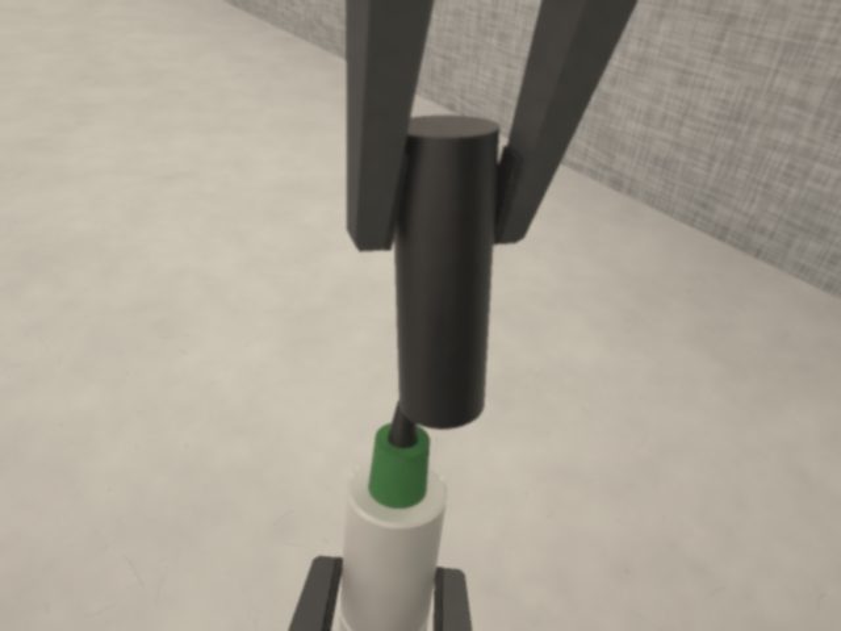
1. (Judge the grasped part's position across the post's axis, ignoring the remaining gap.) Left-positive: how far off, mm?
-6.0 mm
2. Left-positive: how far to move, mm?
6.0 mm
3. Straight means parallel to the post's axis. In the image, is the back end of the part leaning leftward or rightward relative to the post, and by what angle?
Leftward, 6°
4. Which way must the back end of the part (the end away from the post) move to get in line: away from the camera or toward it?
Away from the camera
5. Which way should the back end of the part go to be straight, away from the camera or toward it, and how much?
Away from the camera, 3 degrees.
